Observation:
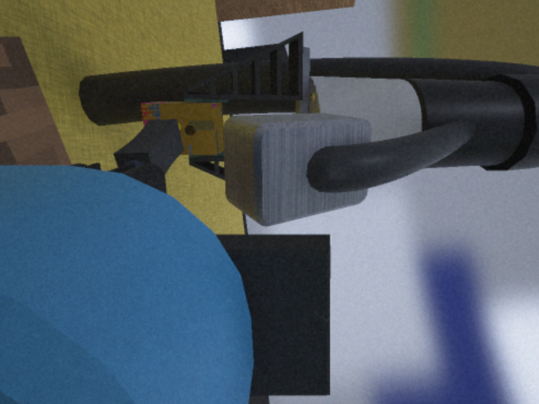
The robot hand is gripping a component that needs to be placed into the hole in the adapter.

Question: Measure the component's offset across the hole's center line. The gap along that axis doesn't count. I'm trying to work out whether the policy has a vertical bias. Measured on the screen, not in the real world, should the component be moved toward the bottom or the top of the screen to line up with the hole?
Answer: Bottom
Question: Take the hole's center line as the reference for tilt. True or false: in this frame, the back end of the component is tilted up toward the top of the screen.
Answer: False
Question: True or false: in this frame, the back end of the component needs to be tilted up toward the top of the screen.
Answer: True
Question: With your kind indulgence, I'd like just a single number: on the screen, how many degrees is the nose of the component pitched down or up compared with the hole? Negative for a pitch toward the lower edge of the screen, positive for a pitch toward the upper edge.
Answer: +16°
